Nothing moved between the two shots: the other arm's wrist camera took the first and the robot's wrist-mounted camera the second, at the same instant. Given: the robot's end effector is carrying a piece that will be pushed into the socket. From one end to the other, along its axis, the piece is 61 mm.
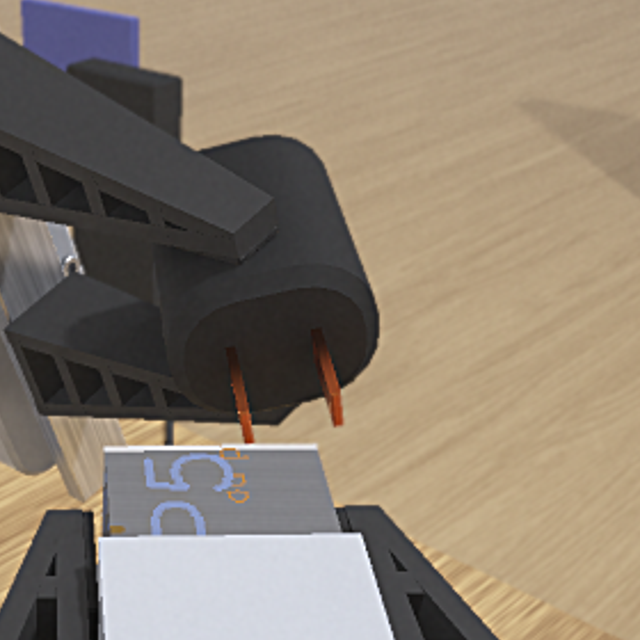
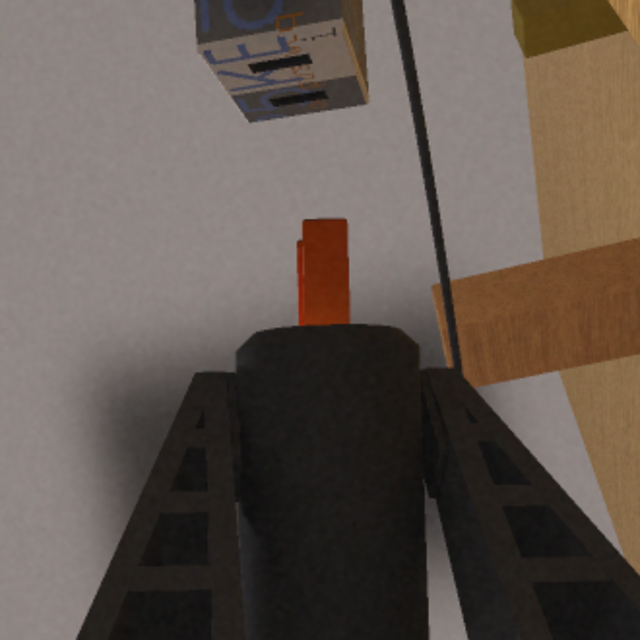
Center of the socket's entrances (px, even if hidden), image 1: x=203, y=498
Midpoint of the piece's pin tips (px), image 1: x=292, y=420
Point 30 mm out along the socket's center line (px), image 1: x=181, y=365
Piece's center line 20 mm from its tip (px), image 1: x=270, y=337
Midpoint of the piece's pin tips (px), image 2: x=320, y=229
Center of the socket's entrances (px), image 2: x=290, y=82
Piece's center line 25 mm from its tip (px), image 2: x=325, y=399
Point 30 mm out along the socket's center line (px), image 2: x=304, y=301
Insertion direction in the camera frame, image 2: [-0.05, -0.99, 0.09]
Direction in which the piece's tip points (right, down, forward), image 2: [-0.02, -1.00, 0.08]
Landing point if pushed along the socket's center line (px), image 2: x=313, y=117
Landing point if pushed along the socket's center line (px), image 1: x=314, y=501

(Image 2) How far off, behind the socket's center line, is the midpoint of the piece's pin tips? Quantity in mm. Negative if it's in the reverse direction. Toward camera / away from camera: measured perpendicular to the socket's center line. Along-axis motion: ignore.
14.1

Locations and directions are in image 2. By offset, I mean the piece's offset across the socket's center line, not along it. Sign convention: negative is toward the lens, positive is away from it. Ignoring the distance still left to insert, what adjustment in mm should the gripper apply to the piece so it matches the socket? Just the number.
-14.1

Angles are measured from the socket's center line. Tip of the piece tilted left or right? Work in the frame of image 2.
Right

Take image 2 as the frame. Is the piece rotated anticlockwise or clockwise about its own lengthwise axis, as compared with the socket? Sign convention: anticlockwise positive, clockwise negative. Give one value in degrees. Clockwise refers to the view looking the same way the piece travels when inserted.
-14

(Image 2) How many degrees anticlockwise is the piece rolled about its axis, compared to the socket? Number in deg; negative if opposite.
-14

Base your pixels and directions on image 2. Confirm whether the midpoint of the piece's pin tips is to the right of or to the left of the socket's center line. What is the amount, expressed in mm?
Right, 2.9 mm

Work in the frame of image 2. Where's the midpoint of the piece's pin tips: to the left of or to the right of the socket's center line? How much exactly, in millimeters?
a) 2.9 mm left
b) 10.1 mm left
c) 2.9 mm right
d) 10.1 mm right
c

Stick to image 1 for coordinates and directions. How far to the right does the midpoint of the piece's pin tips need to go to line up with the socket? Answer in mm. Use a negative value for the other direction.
-13.7

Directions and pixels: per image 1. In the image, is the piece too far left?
No
